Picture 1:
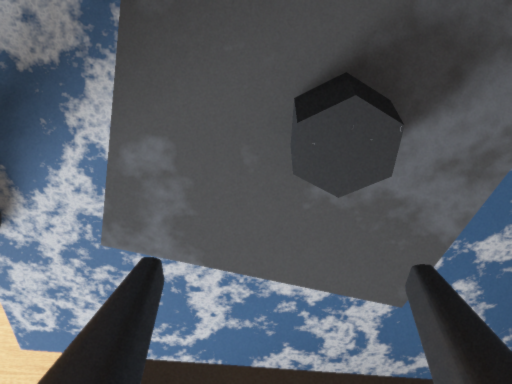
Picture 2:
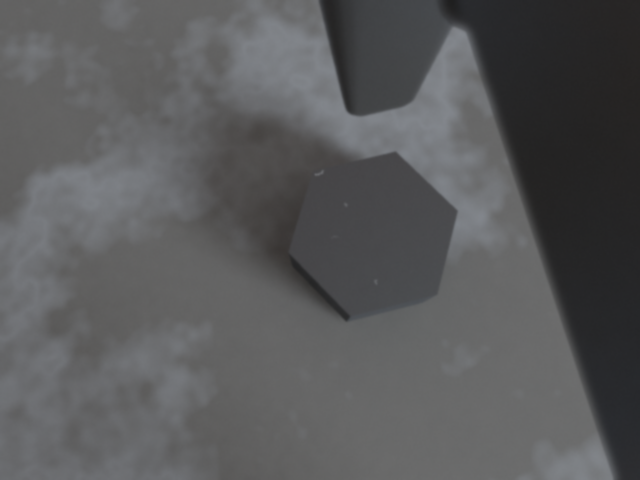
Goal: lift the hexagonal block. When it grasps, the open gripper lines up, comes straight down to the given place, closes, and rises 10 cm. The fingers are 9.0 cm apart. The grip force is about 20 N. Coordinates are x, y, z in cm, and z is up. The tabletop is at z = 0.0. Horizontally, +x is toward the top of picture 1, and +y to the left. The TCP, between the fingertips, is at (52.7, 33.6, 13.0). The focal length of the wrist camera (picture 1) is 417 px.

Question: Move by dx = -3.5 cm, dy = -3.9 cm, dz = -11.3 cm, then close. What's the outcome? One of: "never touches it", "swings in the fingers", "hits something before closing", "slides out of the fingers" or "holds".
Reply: slides out of the fingers
